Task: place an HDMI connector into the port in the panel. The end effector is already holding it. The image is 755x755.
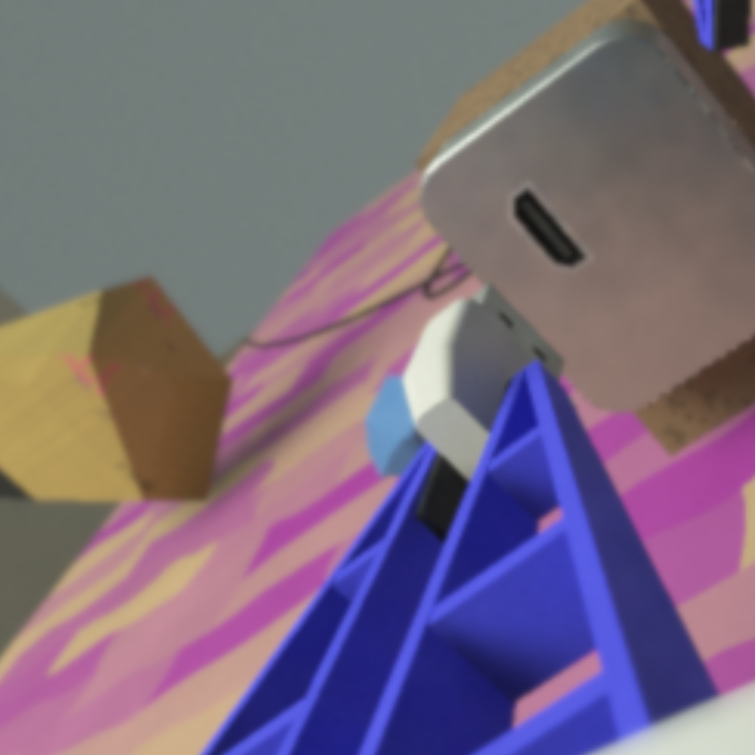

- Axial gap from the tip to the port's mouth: 31.2 mm
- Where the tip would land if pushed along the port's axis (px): (545, 231)
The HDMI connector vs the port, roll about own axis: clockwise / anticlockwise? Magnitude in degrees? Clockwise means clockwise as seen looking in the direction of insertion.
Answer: 3 degrees anticlockwise
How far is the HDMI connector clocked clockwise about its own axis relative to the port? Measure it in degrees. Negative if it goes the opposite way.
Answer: -3
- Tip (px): (514, 330)
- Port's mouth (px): (546, 231)
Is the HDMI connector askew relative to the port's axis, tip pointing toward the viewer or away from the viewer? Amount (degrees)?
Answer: 0 degrees
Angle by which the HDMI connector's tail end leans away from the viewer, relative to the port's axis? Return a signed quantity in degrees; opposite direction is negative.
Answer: 0
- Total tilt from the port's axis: 0 degrees
